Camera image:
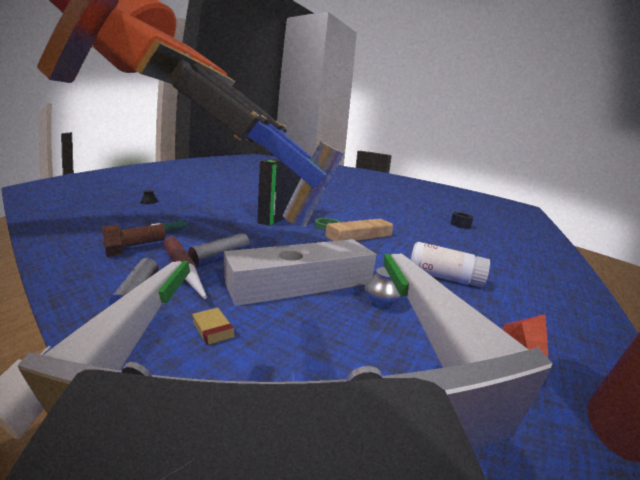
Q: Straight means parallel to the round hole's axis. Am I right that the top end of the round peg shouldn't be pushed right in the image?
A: Yes
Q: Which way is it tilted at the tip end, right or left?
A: left
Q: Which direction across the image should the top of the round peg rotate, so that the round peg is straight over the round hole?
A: Left
